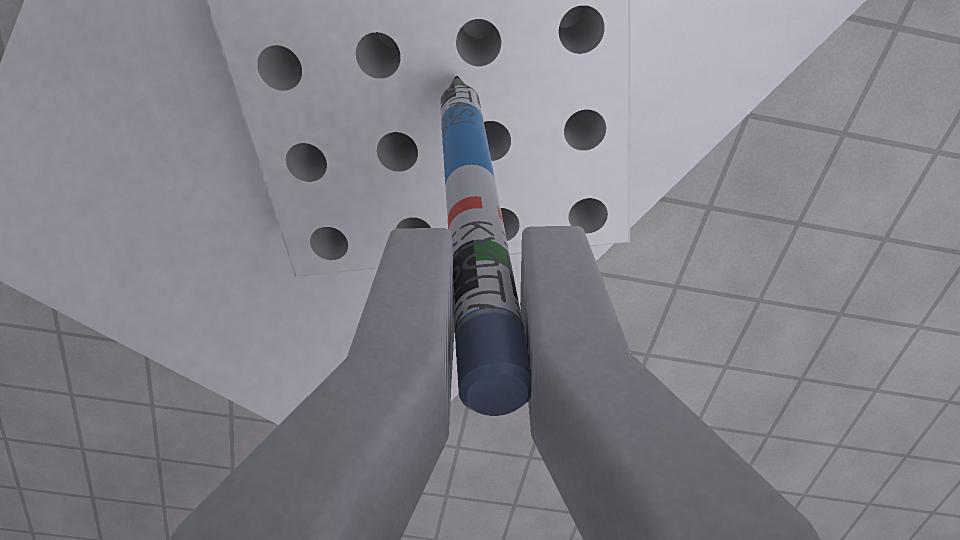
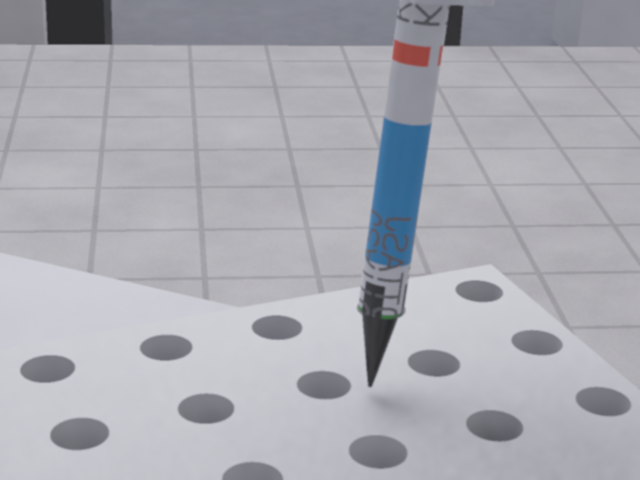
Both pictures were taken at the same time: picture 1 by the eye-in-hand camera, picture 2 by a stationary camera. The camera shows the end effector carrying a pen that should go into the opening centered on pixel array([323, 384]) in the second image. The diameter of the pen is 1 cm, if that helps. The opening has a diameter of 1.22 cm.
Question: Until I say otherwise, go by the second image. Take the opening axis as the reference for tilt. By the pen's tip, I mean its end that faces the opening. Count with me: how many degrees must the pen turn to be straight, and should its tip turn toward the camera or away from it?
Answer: 6 degrees, away from the camera.
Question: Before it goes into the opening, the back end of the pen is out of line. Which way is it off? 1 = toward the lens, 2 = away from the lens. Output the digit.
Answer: 2
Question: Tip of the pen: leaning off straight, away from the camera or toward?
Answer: Toward
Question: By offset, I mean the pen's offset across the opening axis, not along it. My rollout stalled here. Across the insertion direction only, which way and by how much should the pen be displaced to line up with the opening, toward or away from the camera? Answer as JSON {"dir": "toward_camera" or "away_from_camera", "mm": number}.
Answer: {"dir": "away_from_camera", "mm": 3}
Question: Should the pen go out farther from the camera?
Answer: Yes
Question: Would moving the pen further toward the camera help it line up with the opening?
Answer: No
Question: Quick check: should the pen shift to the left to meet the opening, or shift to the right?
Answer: It should shift to the left.
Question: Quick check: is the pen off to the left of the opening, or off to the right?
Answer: It's off to the right.
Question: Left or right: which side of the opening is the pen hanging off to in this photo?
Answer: right
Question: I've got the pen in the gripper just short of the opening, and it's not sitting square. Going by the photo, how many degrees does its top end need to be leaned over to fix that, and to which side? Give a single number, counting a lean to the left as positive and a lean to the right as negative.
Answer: 4°
